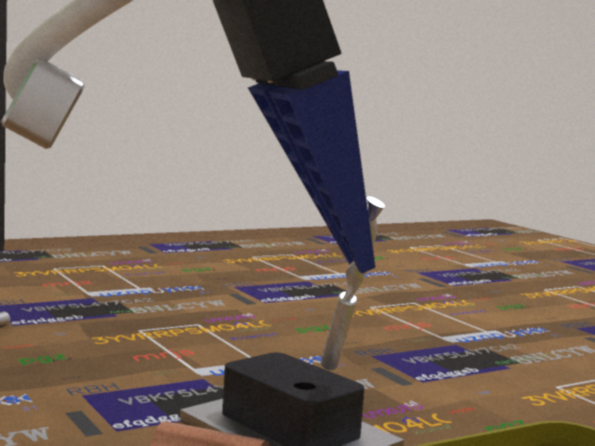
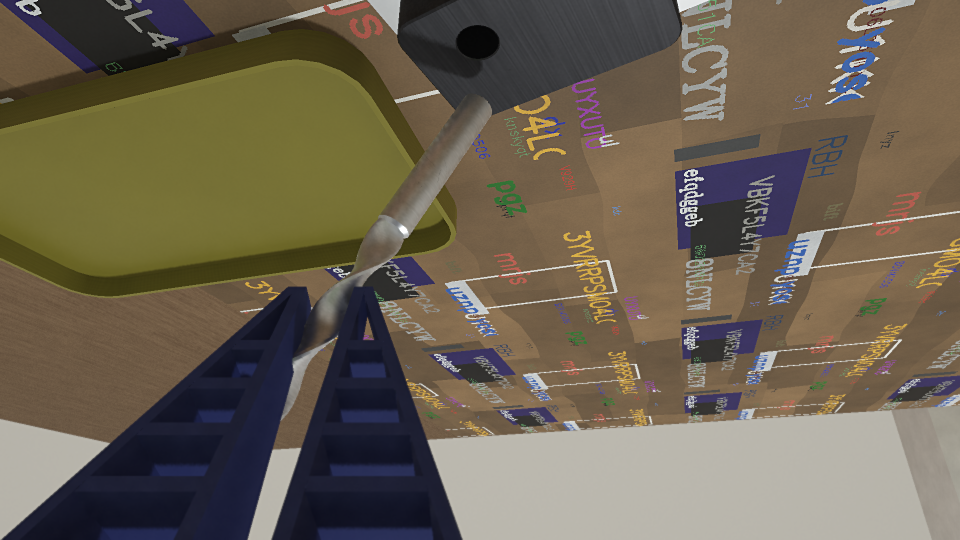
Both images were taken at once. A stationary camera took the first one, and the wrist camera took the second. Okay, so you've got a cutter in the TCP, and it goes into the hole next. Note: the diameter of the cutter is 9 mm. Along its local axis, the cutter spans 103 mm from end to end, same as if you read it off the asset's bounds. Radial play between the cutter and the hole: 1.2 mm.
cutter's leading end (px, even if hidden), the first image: (328, 364)
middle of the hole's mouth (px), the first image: (304, 385)
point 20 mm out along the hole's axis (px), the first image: (307, 347)
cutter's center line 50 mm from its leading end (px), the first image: (349, 291)
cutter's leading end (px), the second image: (479, 104)
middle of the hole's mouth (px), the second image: (477, 43)
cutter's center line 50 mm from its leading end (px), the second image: (383, 240)
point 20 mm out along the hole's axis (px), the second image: (477, 99)
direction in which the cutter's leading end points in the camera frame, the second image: [0.47, -0.79, 0.39]
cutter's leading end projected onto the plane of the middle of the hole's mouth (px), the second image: (479, 76)
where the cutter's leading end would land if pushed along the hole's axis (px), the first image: (327, 384)
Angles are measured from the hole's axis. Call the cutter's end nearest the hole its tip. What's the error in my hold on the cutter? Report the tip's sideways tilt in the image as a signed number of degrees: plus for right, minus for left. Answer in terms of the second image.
28°
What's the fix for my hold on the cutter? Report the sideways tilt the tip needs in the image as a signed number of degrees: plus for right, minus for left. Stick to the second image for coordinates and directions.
-28°
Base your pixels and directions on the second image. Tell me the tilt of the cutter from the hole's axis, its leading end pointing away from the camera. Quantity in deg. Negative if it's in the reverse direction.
-1
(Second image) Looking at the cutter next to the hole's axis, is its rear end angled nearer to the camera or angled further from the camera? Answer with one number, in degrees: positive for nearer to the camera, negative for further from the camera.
-1
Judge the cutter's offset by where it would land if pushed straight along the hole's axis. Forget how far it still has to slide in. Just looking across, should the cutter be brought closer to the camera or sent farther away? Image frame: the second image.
closer
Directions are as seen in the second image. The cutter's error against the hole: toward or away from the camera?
Away
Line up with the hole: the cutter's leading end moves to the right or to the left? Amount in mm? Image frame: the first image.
left, 11.3 mm
